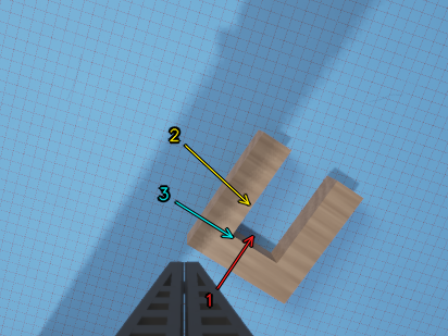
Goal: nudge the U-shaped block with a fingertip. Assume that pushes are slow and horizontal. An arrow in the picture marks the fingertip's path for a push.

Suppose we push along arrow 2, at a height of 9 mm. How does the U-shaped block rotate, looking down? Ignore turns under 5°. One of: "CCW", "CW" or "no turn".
no turn
